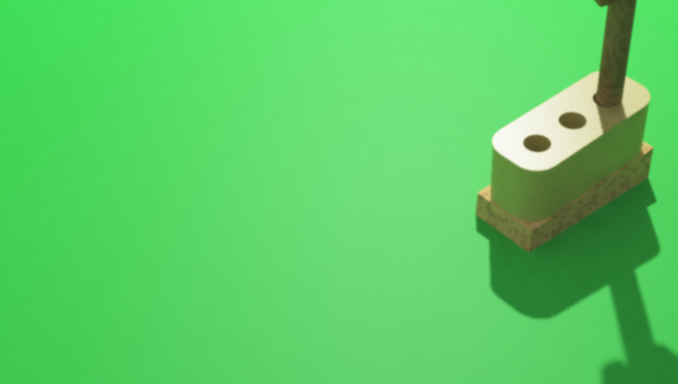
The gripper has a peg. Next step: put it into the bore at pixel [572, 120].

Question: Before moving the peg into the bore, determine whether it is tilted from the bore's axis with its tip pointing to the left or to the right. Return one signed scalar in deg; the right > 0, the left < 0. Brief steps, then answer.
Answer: Tip at (609, 98)
30 mm back along its center line: (620, 17)
If it were straight, that would be at (620, 17)
The difference has a component of 0.0 px to the right
At about 3.51 px/mm, that's 0.0 / 3.51 = 0.0 mm
Its rear end leans asin(0.0 / 30) = 0° that way
Final answer: 0
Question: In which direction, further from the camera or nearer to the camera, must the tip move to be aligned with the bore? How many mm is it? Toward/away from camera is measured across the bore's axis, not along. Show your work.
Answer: Tip at (609, 98), bore at (572, 120)
Gap along the axis ≈ 1.2 mm
Pushed straight in, it lands at (608, 101)
Its miss has a component of 22.8 px further from the camera
Scale that way ≈ 2.04 px/mm
Offset = 22.8 / 2.04 = 11.2 mm
Final answer: 11.2 mm nearer
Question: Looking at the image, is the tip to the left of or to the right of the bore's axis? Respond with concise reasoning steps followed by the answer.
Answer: Tip at (609, 98), bore at (572, 120)
Gap along the axis ≈ 1.2 mm
Pushed straight in, it lands at (608, 101)
Its miss has a component of 33.6 px to the right
Scale that way ≈ 3.32 px/mm
Offset = 33.6 / 3.32 = 10.1 mm
Final answer: right
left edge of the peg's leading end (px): (595, 97)
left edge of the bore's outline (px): (558, 119)
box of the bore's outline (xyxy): [558, 111, 586, 129]
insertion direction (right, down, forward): [0.05, 0.73, 0.68]
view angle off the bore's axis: 51 degrees
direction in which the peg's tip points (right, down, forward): [0.05, 0.73, 0.68]
